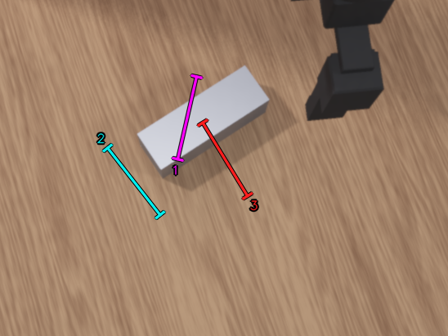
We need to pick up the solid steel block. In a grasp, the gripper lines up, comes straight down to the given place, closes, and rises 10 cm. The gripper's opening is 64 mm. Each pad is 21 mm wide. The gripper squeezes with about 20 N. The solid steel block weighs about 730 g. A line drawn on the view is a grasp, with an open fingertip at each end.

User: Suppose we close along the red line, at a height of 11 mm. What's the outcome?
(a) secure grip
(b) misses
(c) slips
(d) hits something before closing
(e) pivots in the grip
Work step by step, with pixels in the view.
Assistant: Open fingertips: (202, 122) and (247, 195)
Way in: a finger hits the solid steel block at (214, 107).
Answer: d
